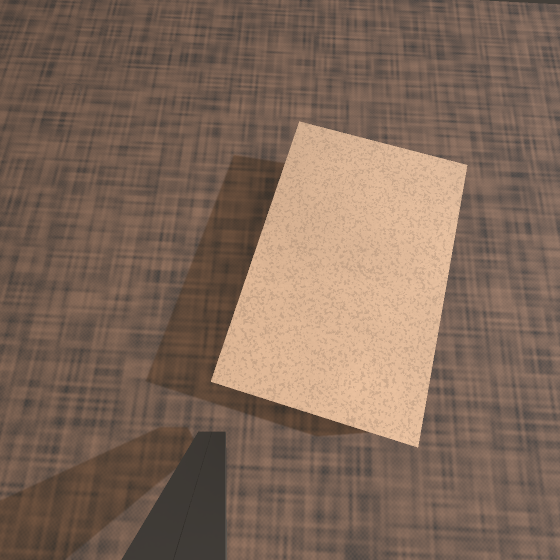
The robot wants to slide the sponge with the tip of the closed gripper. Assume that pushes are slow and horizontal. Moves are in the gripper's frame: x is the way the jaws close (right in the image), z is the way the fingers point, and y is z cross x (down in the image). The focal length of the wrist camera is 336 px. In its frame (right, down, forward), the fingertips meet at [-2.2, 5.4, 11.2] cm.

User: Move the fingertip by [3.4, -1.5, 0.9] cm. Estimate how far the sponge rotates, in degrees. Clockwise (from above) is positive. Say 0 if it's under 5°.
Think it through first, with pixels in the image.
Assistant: The push goes from [213, 441] to [315, 386].
In the image, it goes mostly right.
The center of mass is at [343, 274].
The push's line passes below the center of mass.
Pushing right, below the center of mass, turns it counterclockwise.
Answer: -10
